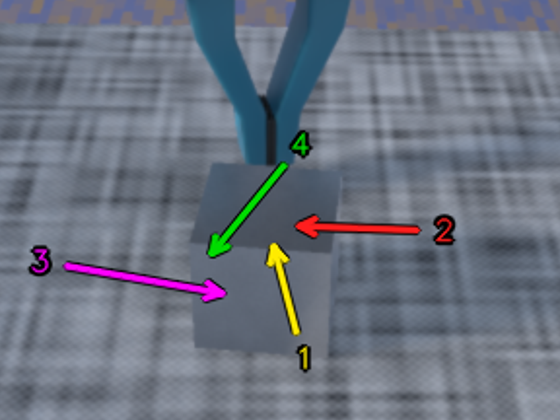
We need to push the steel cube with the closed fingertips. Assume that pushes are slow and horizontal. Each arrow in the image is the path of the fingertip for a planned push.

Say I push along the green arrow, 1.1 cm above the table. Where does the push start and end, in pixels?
From (283, 165) to (211, 253)

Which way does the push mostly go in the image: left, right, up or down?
down

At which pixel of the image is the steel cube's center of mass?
(269, 258)

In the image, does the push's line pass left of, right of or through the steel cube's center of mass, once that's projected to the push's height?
Left of it

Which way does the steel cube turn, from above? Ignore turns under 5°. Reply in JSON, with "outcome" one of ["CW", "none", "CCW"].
{"outcome": "CCW"}
